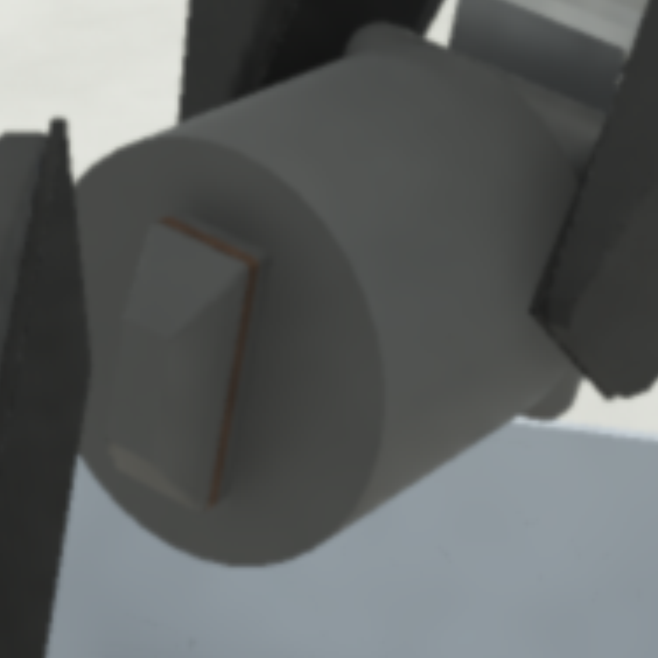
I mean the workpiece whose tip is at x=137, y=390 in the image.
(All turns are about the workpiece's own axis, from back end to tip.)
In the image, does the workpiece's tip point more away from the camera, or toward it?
Toward
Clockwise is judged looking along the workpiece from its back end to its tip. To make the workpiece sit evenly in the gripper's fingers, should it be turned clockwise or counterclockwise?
Clockwise
